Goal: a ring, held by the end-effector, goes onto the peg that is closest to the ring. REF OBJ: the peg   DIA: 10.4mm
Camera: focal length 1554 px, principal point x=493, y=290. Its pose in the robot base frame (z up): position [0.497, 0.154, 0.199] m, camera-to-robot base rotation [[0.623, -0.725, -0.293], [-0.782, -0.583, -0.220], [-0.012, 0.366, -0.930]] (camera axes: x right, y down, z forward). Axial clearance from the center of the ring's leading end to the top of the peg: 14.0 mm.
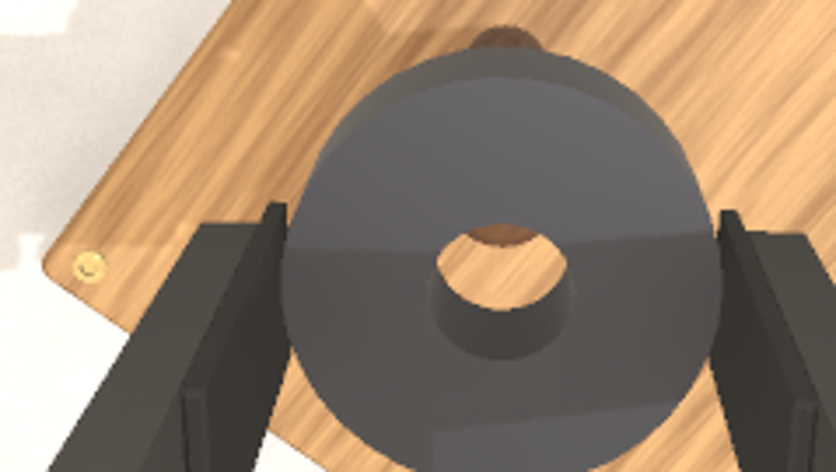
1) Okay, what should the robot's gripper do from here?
It's lined up and straight, so push it straight on.
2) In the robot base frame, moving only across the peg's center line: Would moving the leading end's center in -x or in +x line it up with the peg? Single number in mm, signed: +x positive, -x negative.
-0.3
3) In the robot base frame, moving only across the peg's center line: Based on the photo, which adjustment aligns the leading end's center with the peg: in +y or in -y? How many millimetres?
0.2 mm -y
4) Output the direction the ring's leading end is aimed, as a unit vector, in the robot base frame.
[0.00, 0.00, -1.00]
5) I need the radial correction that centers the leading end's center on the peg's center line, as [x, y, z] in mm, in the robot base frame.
[-0.3, -0.2, 0.0]
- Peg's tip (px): x=502, y=198
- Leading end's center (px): x=502, y=246
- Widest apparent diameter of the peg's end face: 88 px
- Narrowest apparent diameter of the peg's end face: 83 px
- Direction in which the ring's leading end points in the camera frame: [0.01, -0.37, 0.93]
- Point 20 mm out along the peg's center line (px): x=501, y=276
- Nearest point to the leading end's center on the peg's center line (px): x=501, y=250
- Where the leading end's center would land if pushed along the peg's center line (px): x=503, y=194
